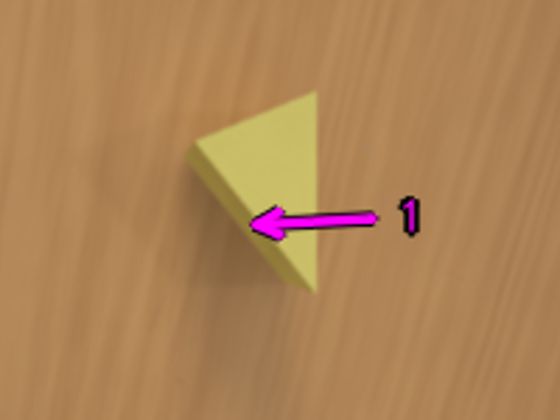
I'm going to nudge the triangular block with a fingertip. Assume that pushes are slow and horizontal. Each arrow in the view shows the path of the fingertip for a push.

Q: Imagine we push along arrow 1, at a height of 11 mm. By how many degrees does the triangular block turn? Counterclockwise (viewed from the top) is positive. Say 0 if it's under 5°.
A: -29
